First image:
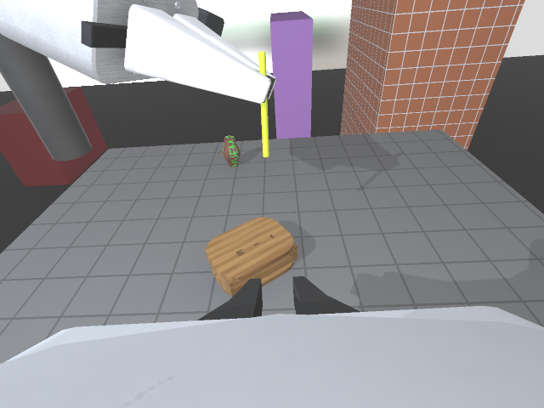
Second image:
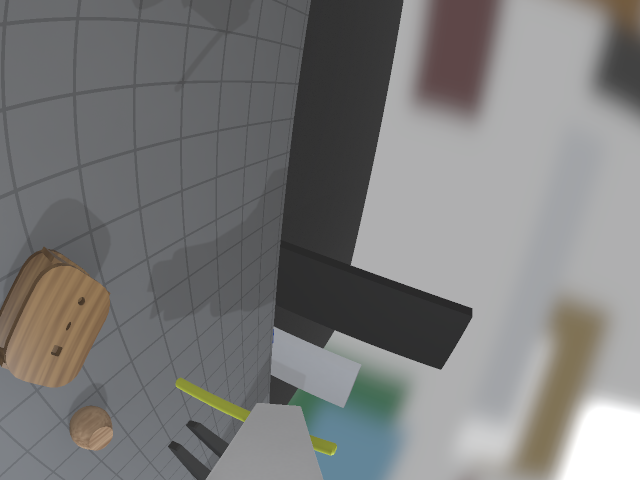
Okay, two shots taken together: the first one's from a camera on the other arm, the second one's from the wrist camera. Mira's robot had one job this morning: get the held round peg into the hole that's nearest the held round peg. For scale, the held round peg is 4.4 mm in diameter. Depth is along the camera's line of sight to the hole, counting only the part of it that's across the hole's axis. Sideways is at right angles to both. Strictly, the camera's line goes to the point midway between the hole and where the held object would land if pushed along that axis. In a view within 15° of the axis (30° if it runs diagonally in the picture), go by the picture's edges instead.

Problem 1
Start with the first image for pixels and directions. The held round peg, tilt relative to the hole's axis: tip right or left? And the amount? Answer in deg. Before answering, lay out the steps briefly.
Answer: Tip at (266, 156)
50 mm back along its center line: (263, 78)
If it were straight, that would be at (259, 81)
The difference has a component of 3.4 px right
At about 1.66 px/mm, that's 3.4 / 1.66 = 2.0 mm
Its rear end leans asin(2.0 / 50) = 2° that way, so its tip points left
Answer: Left, 2 degrees

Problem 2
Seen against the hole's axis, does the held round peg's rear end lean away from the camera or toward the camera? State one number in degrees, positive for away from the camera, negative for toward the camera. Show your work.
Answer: If it were straight, the held round peg would be seen about 63° from end-on
It's seen about 72° from end-on
Its rear end leans 72 - 63 = 9° away from the camera, so its tip points toward the camera
Answer: 9

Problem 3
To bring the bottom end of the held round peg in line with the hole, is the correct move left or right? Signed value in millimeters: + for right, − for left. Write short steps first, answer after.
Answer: Tip at (266, 156), hole at (272, 235)
Gap along the axis ≈ 75.4 mm
Pushed straight in, it lands at (272, 235)
Its miss has a component of 0.0 px right
Scale that way ≈ 1.17 px/mm
Offset = 0.0 / 1.17 = 0.0 mm
Answer: 0.0
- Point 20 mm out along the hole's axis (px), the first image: (271, 217)
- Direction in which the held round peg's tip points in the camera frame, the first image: [0.03, 0.89, 0.46]
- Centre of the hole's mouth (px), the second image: (81, 301)
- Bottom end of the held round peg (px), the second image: (178, 382)
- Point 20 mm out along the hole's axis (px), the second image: (100, 319)
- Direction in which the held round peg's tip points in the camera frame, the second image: [-0.93, -0.16, 0.34]
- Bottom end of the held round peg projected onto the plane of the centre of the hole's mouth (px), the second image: (81, 301)
